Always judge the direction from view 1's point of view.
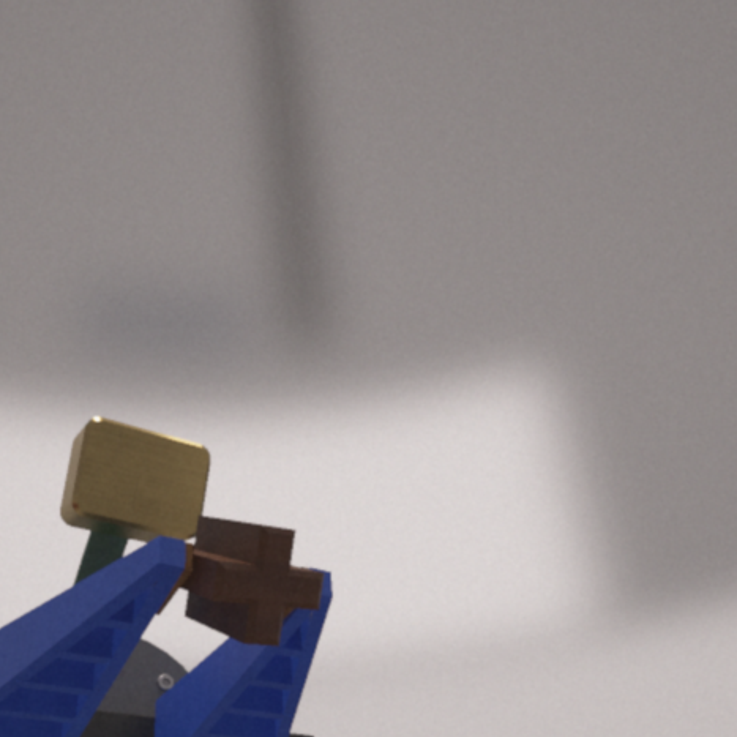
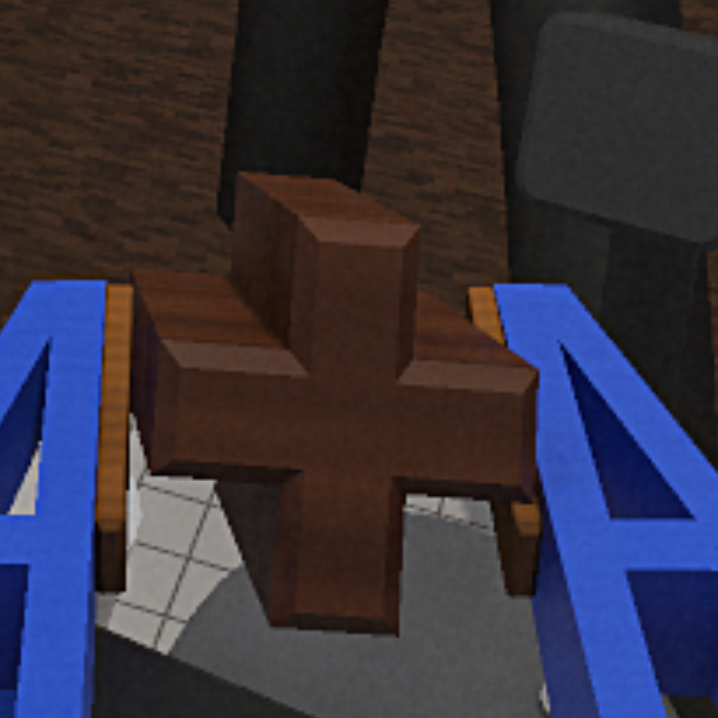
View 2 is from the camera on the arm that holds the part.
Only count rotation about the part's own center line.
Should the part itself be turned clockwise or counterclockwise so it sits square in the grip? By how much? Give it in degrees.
5 degrees clockwise
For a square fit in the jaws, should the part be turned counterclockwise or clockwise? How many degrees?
5 degrees clockwise
